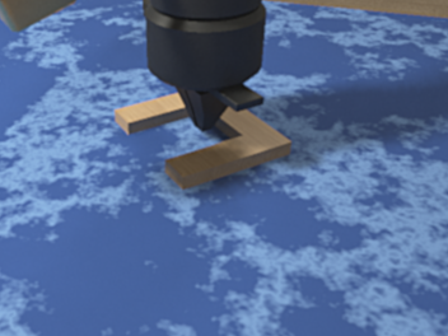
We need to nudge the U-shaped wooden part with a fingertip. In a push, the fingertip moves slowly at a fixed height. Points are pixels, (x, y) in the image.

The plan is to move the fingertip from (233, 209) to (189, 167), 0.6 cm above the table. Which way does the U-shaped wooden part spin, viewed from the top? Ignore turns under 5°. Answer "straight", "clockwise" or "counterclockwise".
clockwise
